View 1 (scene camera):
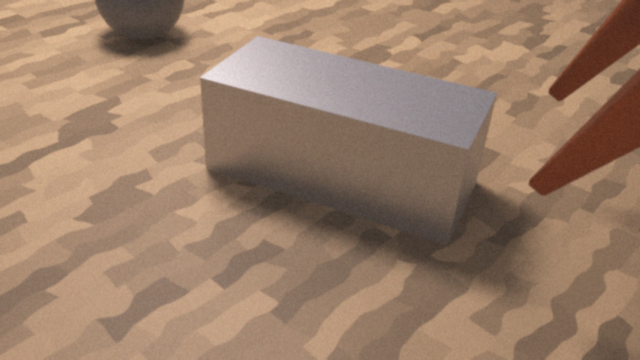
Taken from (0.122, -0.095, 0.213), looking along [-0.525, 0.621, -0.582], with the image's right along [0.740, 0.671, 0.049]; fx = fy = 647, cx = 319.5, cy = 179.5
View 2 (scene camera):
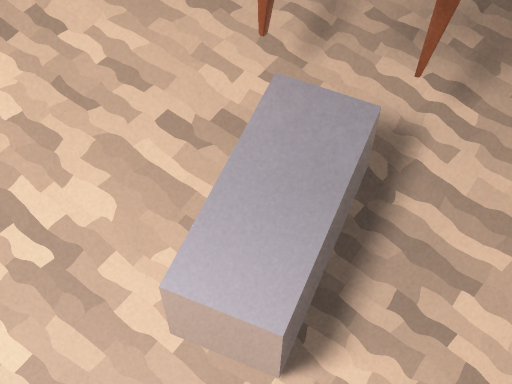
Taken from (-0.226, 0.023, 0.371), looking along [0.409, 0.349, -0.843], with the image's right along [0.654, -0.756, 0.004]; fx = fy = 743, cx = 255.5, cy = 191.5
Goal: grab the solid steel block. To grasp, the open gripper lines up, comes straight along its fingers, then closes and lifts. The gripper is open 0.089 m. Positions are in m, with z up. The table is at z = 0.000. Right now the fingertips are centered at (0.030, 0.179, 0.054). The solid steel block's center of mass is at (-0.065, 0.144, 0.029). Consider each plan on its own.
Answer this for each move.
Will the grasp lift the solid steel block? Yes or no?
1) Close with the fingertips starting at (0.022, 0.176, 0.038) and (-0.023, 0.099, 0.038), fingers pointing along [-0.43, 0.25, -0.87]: No
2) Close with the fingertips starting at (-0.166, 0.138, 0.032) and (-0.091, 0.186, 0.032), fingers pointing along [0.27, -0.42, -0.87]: No
